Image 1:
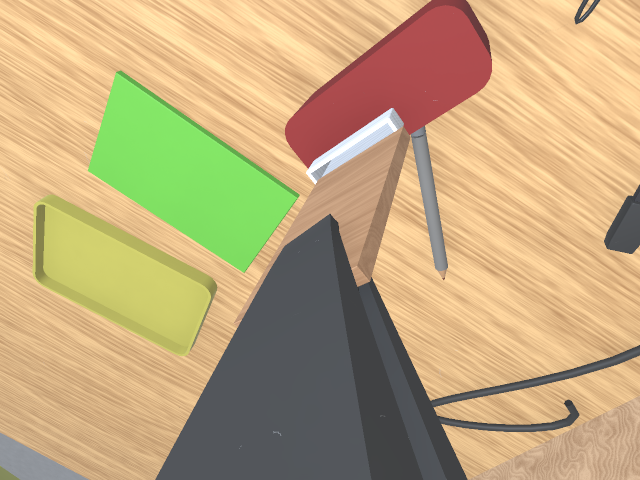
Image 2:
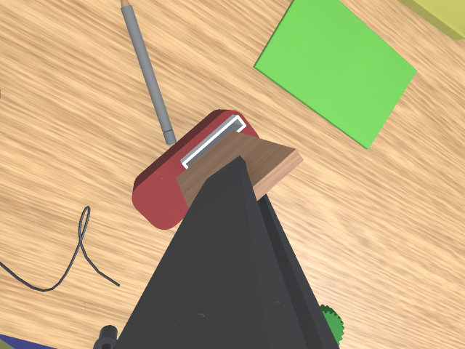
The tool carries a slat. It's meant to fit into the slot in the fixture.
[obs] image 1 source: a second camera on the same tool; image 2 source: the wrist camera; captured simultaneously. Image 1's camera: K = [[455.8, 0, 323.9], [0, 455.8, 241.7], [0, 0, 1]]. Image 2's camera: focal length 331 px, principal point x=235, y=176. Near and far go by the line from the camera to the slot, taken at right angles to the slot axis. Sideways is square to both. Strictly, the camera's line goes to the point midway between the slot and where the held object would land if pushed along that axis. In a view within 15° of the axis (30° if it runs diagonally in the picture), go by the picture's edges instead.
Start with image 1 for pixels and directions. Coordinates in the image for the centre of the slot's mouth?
x=350, y=154
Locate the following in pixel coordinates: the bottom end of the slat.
x=362, y=159
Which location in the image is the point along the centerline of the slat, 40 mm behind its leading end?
x=341, y=204
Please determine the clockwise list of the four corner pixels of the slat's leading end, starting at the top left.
x=318, y=179, x=403, y=126, x=410, y=136, x=325, y=188
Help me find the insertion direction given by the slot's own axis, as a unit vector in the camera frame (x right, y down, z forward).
[0.26, -0.56, 0.79]
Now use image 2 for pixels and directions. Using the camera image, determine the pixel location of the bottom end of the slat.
x=206, y=157
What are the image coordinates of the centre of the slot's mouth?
x=214, y=144
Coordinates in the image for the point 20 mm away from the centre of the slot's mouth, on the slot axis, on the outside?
x=220, y=148
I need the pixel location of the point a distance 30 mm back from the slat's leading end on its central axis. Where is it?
x=216, y=165
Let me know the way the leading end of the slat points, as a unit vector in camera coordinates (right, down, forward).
[-0.26, -0.20, 0.95]
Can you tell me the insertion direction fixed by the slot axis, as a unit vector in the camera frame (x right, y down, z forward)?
[-0.26, -0.20, 0.95]
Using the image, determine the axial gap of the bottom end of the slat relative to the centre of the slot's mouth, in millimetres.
16 mm
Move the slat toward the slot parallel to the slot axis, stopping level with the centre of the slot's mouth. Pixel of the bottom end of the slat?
x=202, y=153
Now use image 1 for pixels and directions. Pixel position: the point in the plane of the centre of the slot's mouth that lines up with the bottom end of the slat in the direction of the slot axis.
x=368, y=144
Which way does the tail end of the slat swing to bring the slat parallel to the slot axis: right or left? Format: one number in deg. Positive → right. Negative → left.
0
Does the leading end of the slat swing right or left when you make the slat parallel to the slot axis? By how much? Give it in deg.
0 degrees
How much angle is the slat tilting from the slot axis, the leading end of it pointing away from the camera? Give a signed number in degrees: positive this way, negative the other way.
0
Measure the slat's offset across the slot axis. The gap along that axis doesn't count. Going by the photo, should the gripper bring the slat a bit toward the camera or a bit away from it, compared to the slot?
A bit away from the camera, 9 mm.
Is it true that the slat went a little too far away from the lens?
No
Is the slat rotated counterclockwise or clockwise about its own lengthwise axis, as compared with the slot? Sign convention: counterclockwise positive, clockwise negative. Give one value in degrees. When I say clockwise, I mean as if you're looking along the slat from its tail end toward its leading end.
-1
